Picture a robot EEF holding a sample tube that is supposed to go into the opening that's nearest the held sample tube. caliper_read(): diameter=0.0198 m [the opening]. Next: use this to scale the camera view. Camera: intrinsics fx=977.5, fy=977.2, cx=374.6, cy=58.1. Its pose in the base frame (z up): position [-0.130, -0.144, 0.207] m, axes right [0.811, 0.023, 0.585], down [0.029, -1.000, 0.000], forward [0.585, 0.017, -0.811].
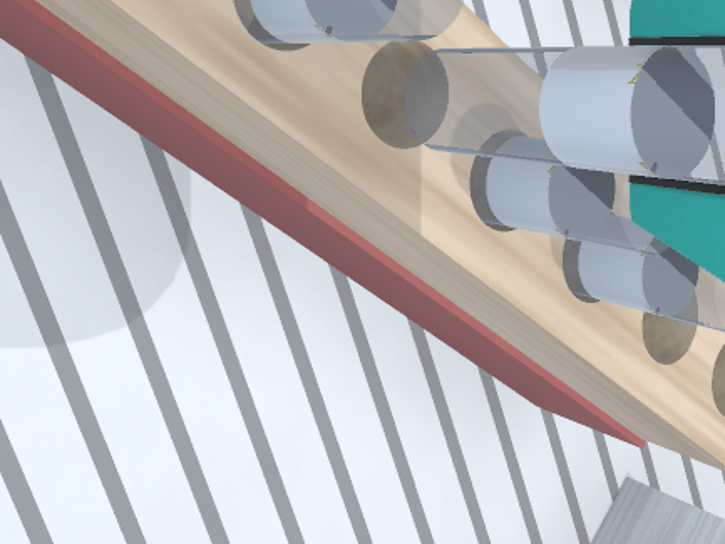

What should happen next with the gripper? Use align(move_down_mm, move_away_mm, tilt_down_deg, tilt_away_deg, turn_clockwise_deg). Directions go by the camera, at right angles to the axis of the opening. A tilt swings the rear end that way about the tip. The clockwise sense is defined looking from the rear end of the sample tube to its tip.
align(-0.8, 0.8, 0, 0, 0)
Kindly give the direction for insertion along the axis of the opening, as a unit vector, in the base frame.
[0.00, 0.00, -1.00]
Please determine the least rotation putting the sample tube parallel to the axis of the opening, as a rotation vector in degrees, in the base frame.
[0, 0, 0]
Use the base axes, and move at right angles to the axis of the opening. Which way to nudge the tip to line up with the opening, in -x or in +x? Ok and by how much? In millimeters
+x, 0.8 mm
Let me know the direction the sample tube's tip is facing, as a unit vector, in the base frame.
[0.00, 0.00, -1.00]
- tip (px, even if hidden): (441, 99)
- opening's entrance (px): (406, 93)
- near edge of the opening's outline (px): (361, 91)
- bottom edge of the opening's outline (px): (403, 148)
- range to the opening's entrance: 17.4 cm
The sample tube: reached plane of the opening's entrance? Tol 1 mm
no
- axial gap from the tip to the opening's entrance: 10.6 mm
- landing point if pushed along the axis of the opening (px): (403, 97)
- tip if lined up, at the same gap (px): (445, 95)
